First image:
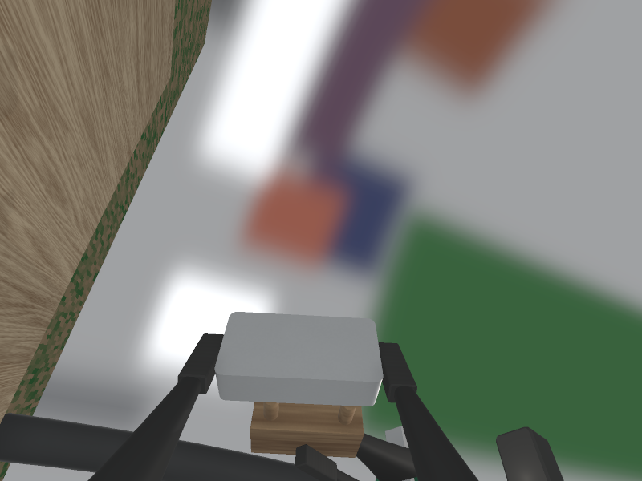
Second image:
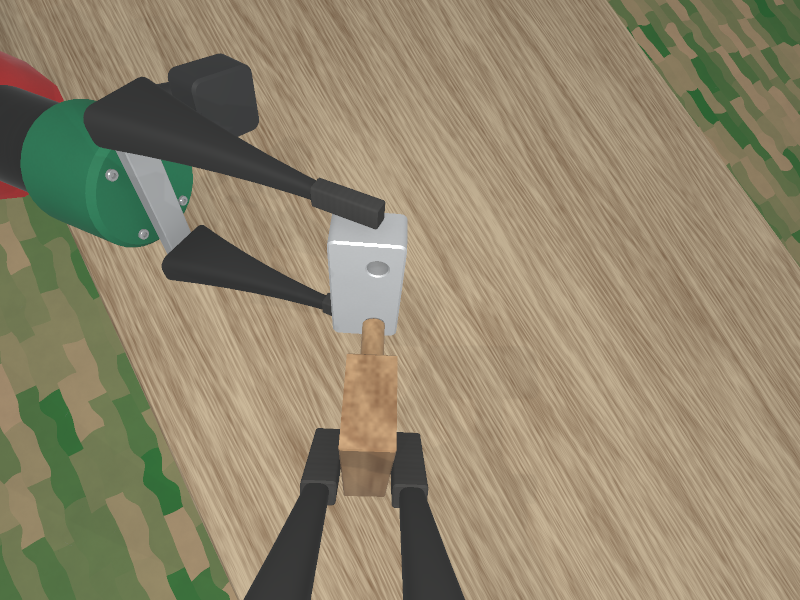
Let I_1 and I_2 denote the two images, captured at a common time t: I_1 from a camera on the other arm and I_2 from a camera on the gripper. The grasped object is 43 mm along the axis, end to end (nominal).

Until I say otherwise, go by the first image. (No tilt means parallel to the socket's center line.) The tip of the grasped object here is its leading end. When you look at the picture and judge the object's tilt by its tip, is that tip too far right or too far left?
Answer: The tip is too far right.
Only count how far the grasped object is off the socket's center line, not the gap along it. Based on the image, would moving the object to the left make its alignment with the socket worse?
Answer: No
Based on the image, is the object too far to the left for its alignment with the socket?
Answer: No
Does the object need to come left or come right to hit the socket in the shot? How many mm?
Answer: Left, 7.3 mm
